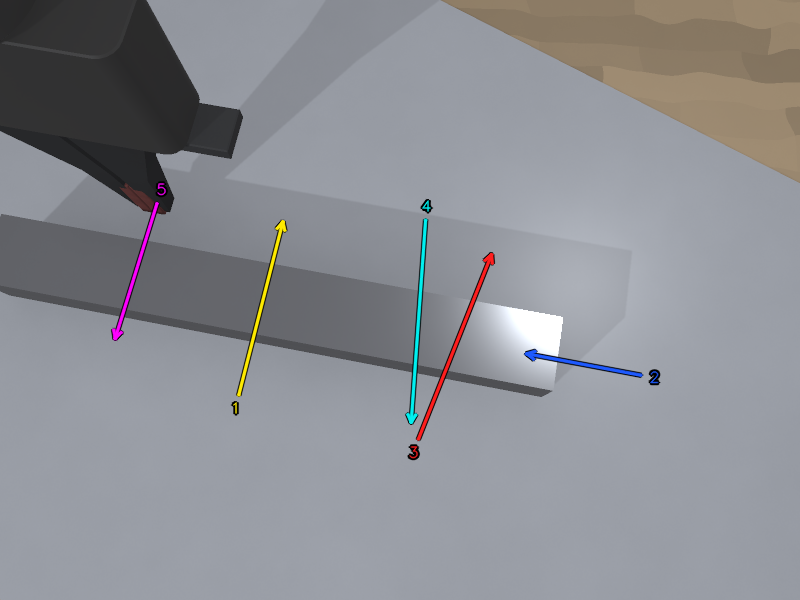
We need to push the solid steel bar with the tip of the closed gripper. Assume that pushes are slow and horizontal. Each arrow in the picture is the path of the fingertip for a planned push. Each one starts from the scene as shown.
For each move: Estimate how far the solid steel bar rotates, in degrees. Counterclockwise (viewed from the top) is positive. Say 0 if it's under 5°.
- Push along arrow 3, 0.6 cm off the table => 25
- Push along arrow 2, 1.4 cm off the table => 0
